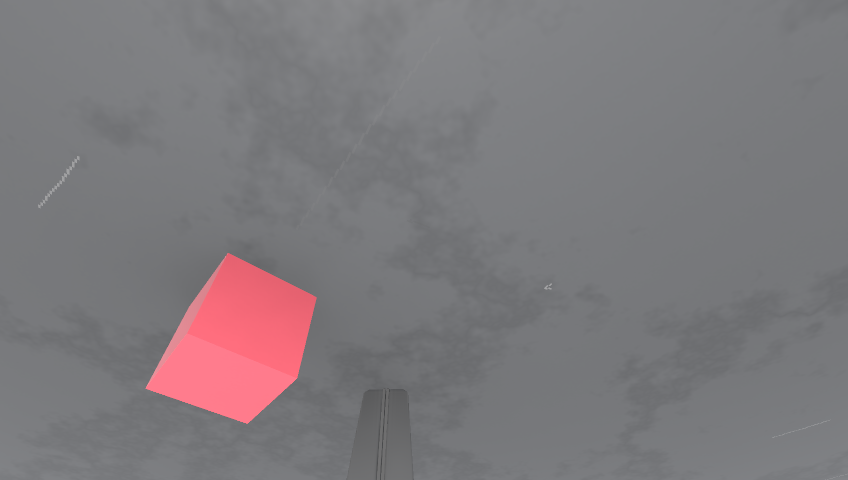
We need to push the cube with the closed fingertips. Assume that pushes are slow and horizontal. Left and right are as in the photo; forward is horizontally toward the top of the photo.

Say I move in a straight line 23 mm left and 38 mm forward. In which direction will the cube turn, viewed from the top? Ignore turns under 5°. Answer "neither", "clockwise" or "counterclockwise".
counterclockwise
